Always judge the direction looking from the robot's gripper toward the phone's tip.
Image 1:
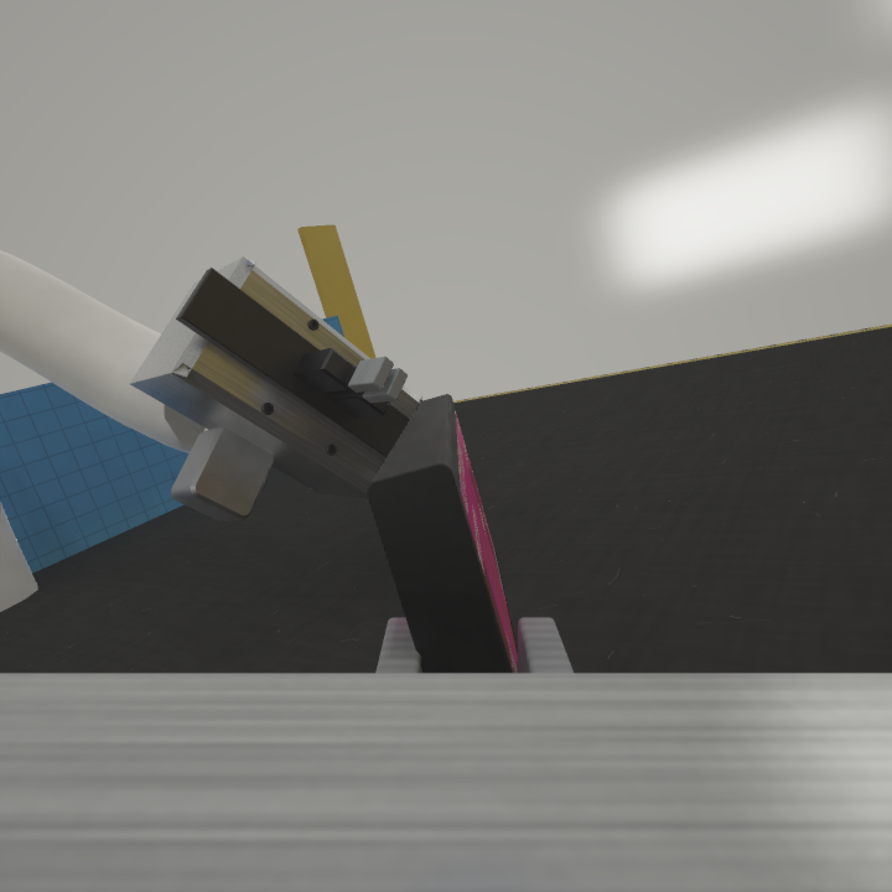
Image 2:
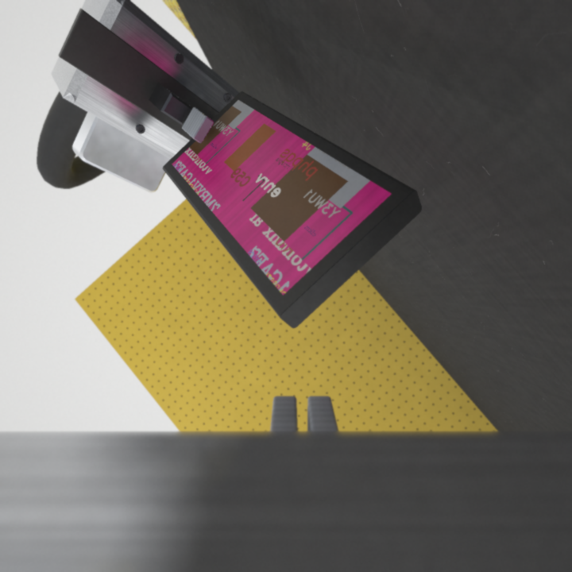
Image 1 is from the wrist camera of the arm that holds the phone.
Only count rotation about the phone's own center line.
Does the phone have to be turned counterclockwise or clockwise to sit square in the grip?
clockwise
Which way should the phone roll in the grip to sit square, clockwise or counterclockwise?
clockwise
